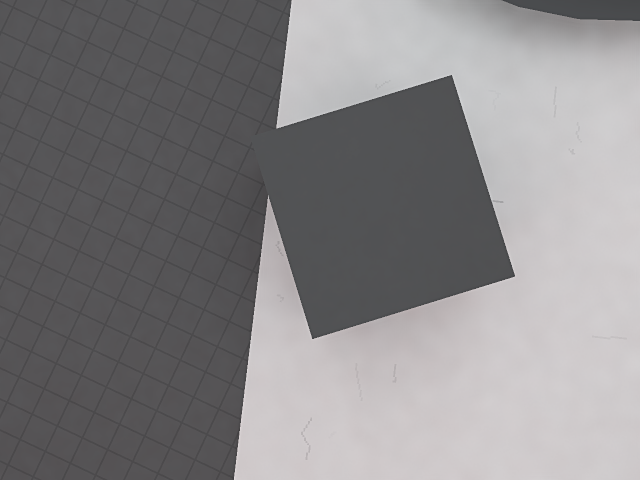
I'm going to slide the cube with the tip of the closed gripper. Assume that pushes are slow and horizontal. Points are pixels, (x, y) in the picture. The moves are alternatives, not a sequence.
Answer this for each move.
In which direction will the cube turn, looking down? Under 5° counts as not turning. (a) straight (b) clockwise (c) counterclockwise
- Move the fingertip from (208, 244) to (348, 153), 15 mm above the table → b
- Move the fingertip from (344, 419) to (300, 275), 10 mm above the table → b
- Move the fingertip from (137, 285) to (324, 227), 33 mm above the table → a
